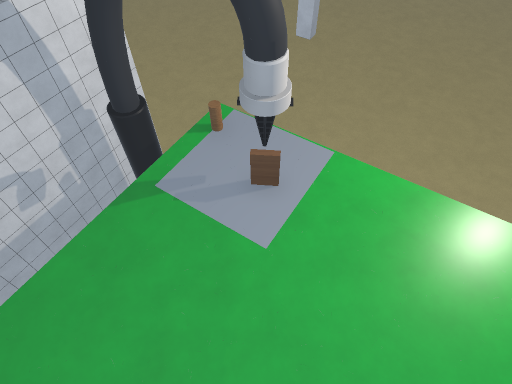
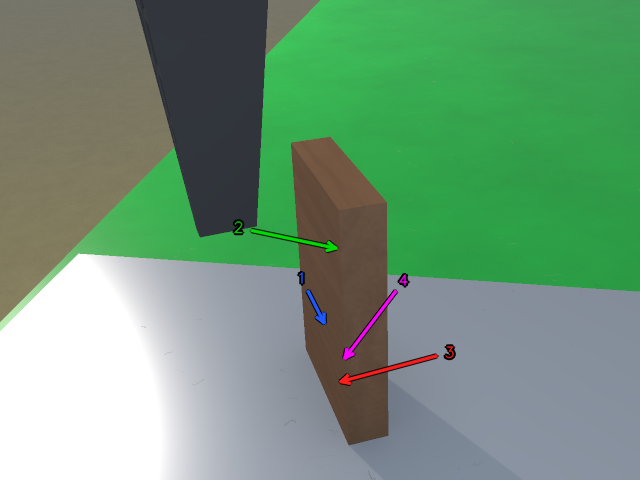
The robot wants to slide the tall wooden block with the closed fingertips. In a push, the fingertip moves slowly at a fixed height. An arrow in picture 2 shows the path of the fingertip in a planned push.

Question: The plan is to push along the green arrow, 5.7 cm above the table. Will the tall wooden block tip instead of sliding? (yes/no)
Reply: yes

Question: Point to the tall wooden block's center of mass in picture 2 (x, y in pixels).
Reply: (339, 288)
